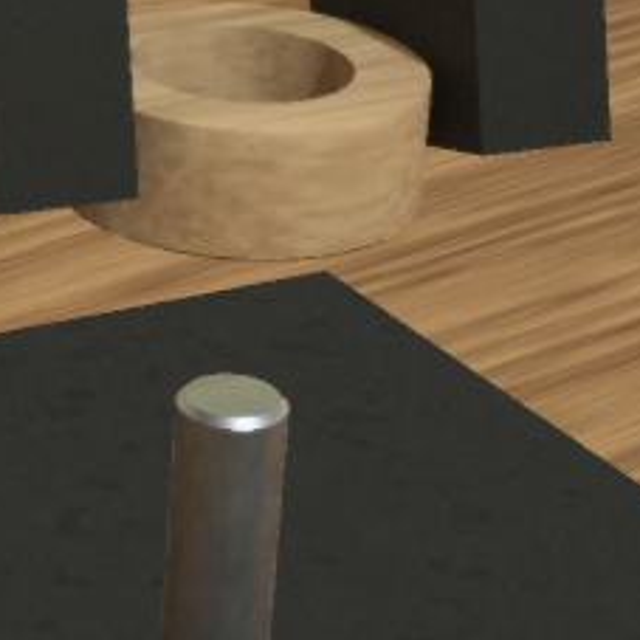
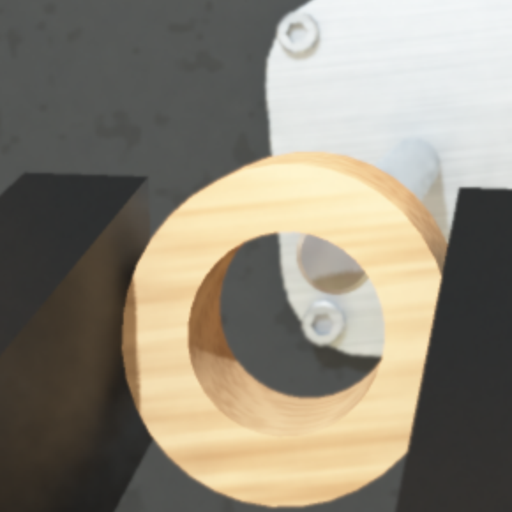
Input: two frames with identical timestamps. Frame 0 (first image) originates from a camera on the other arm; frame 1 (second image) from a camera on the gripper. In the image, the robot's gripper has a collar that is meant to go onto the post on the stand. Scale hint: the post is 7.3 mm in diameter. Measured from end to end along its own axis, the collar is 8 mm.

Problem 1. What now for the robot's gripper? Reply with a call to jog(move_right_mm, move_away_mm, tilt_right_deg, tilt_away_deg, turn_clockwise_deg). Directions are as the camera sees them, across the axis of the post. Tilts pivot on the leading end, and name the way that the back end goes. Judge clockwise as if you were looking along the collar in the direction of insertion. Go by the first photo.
jog(0.9, -0.6, 0, 0, 0)
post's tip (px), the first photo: [232, 395]
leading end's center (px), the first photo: [233, 187]
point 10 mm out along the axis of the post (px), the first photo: [243, 253]
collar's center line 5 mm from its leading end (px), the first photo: [238, 113]
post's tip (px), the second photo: [335, 253]
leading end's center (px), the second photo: [309, 304]
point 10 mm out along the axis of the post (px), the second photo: [313, 278]
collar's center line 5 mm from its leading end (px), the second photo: [296, 321]
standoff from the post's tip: 14 mm
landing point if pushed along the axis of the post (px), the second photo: [341, 265]
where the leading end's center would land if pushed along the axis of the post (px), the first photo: [218, 390]
